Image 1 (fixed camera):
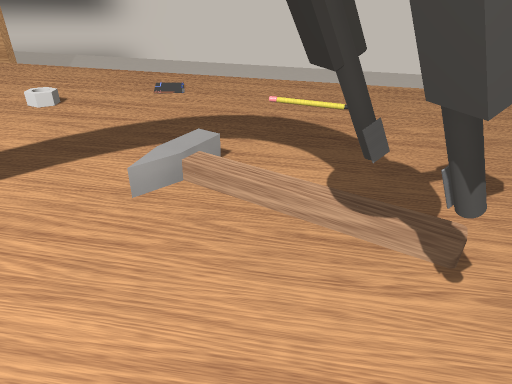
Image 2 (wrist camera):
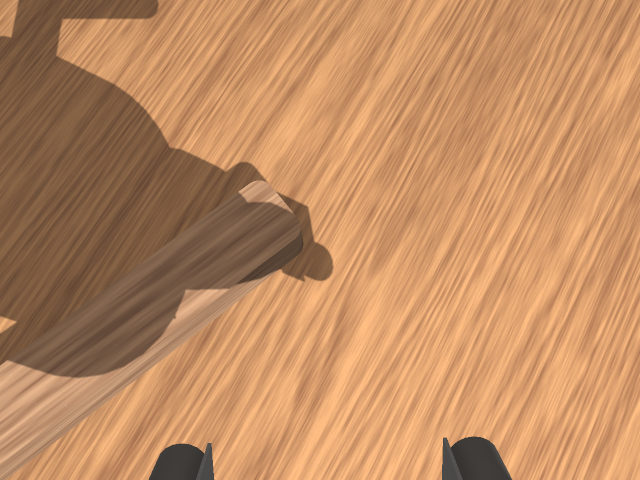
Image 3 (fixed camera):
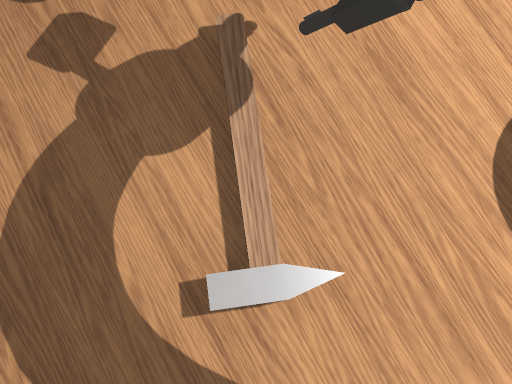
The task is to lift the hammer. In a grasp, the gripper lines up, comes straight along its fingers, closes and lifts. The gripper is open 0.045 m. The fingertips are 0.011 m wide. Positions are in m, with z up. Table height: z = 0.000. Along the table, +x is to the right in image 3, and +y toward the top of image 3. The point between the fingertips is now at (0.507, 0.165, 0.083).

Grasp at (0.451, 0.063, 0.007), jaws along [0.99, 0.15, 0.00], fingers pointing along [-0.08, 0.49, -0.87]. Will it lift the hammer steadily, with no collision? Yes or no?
No
